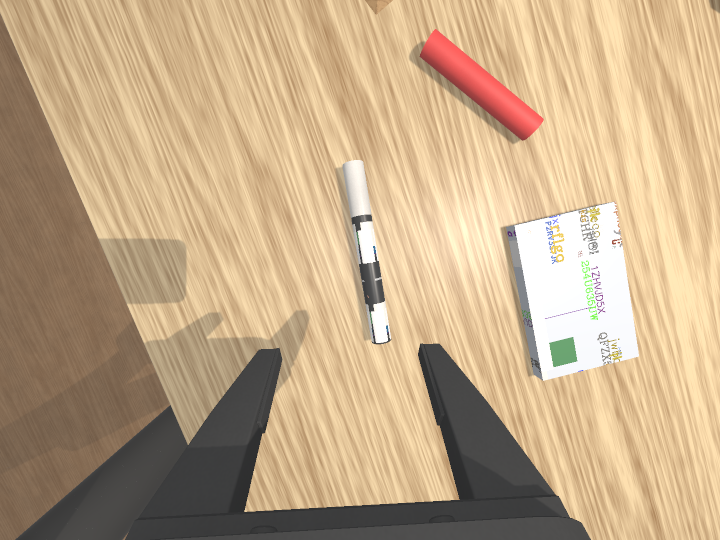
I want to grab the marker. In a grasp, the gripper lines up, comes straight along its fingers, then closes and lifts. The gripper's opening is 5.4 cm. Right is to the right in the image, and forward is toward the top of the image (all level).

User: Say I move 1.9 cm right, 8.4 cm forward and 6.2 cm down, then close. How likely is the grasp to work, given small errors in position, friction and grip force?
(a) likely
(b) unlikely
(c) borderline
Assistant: b

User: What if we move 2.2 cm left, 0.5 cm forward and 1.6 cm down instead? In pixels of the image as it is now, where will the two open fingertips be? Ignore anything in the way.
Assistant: (241, 328) and (362, 324)

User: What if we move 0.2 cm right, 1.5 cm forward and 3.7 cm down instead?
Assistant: (302, 298) and (404, 295)
